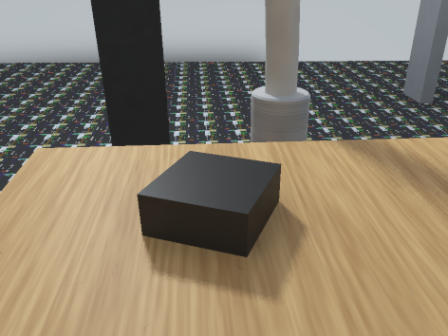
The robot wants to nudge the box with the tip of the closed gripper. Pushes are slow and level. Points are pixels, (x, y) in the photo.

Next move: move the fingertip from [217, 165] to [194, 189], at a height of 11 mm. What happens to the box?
It slides, and turns counterclockwise by about 15° (seen from above).
